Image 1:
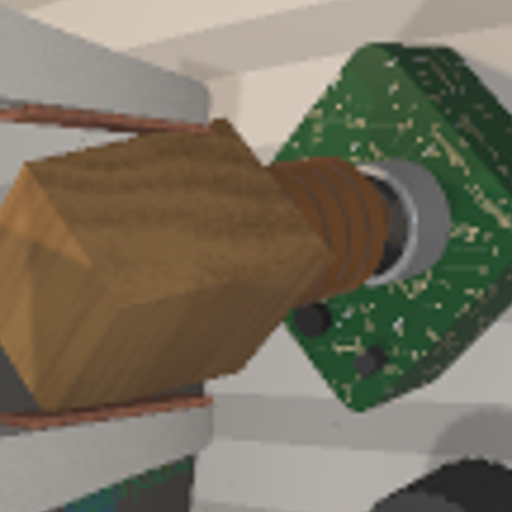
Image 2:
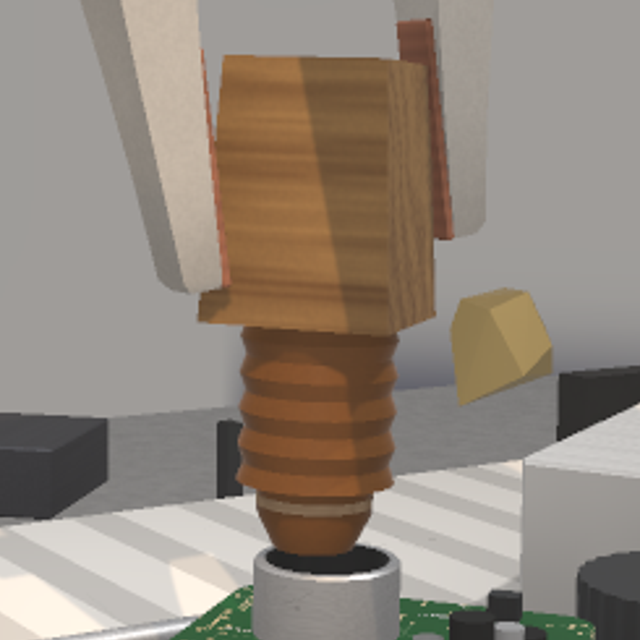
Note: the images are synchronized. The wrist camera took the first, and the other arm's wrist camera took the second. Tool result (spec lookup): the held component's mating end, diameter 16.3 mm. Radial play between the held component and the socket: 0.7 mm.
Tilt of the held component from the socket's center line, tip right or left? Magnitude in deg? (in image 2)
Left, 1 deg
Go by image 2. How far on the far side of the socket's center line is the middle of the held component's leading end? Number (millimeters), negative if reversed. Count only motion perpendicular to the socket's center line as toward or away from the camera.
0.2
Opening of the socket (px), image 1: (364, 225)
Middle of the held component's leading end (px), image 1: (363, 216)
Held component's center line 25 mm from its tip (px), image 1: (264, 239)
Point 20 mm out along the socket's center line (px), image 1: (287, 241)
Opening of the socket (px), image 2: (327, 558)
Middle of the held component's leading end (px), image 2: (312, 545)
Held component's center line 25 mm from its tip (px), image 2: (319, 368)
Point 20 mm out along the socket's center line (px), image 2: (330, 416)
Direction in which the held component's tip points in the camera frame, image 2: [-0.03, 1.00, 0.06]
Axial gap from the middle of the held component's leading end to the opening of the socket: 1.7 mm
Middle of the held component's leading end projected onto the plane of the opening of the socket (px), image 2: (312, 557)
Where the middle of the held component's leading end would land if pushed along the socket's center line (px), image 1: (369, 215)
